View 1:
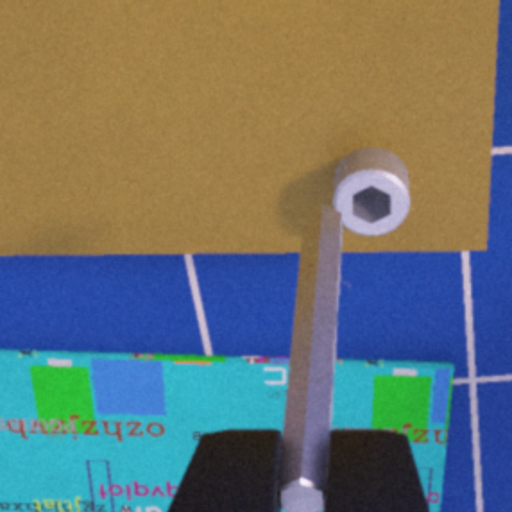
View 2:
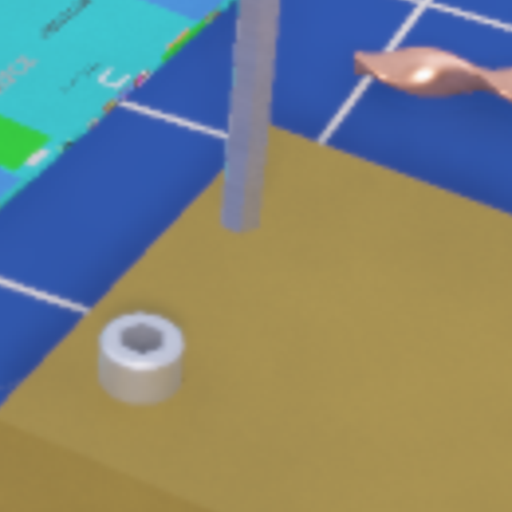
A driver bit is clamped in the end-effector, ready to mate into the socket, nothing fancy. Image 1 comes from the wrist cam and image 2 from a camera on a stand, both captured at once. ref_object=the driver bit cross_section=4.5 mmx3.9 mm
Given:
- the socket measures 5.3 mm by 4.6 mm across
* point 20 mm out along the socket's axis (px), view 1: (372, 304)
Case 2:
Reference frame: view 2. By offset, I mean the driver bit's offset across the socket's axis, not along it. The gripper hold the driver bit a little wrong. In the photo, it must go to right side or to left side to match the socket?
Left side
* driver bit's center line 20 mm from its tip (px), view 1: (314, 336)
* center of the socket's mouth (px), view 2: (142, 338)
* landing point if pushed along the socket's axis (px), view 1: (326, 144)
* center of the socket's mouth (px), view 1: (371, 204)
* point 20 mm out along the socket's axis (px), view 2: (151, 191)
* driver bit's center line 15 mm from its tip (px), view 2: (250, 106)
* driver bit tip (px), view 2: (239, 222)
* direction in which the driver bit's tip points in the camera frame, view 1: [0.00, -0.66, 0.75]
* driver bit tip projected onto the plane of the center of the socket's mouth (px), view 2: (230, 339)
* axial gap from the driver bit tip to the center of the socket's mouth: 16.1 mm
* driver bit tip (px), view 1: (323, 220)
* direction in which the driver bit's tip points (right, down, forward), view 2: [-0.01, 0.80, 0.60]
